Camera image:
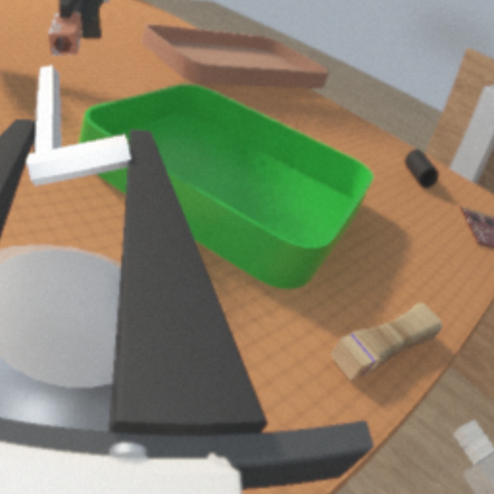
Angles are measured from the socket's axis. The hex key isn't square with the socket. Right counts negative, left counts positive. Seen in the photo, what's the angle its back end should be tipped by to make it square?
6°
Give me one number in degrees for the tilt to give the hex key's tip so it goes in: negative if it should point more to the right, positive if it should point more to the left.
-6°
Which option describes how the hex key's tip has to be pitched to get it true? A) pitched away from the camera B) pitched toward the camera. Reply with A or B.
B
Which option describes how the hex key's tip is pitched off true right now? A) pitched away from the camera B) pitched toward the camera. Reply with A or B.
A
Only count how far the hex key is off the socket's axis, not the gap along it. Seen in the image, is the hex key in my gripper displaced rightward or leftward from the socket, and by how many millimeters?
Leftward, 2.1 mm
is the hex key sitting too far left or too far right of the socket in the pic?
too far left
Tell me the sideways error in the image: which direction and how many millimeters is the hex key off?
Left, 2.1 mm
